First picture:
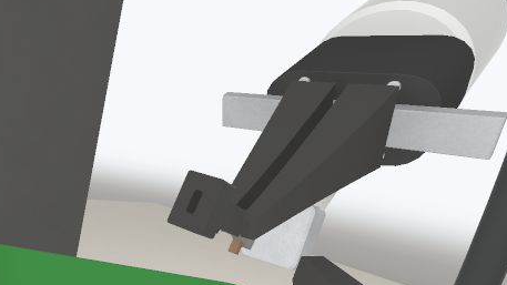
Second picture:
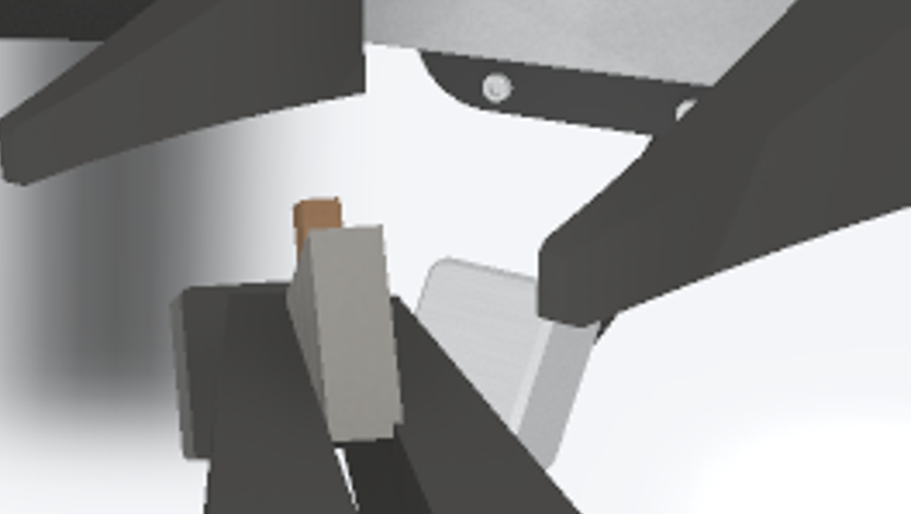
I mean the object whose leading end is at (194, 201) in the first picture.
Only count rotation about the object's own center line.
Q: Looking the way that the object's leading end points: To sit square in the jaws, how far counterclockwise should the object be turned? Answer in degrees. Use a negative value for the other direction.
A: -4.2
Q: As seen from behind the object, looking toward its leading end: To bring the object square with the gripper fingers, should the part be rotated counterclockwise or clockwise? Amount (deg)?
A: Clockwise, 4.2°
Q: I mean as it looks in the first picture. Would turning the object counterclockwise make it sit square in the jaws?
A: Yes
